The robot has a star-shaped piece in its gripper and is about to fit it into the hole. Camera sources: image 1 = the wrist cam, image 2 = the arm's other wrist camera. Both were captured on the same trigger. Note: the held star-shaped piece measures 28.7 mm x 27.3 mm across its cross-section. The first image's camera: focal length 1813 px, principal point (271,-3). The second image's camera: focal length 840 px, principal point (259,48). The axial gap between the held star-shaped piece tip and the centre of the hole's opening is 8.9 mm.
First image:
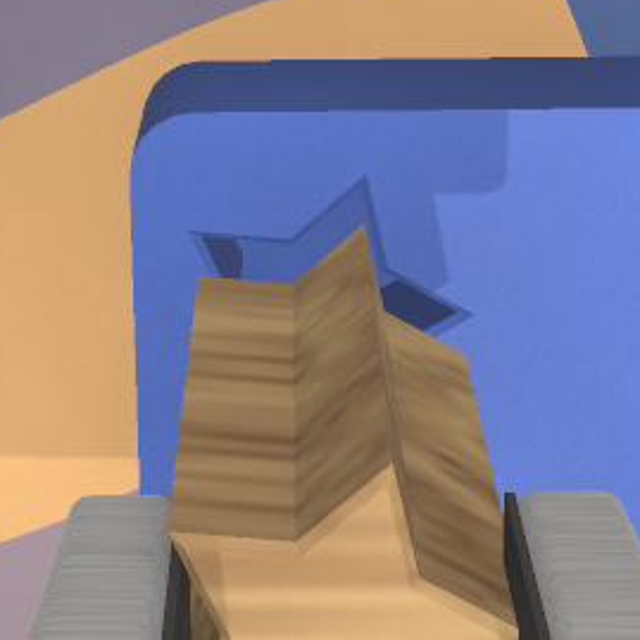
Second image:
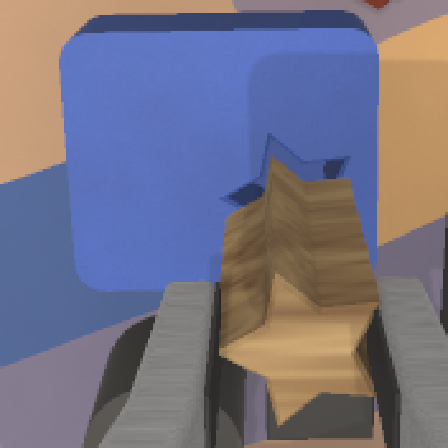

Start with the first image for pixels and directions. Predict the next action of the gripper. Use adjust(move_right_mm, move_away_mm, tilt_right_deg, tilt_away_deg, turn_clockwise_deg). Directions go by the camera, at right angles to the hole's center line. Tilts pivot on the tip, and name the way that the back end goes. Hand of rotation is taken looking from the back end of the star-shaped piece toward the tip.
adjust(0.0, -0.1, 0, 1, 0)
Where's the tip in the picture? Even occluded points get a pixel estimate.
(318,352)
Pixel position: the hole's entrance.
(317,316)
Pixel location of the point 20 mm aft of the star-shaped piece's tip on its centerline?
(322,443)
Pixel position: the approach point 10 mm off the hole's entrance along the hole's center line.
(319,356)
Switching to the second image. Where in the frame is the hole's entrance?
(292,197)
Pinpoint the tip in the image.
(293,214)
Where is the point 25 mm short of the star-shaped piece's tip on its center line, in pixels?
(298,270)
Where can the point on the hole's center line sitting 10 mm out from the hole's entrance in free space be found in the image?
(293,216)
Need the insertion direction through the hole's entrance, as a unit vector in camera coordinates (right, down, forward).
[0.00, -0.24, 0.97]
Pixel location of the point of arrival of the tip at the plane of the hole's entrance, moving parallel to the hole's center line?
(292,197)
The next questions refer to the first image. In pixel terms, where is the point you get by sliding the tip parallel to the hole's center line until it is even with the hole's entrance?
(317,317)
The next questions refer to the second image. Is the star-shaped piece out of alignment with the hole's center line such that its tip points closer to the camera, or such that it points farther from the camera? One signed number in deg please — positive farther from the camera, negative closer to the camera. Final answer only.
-1
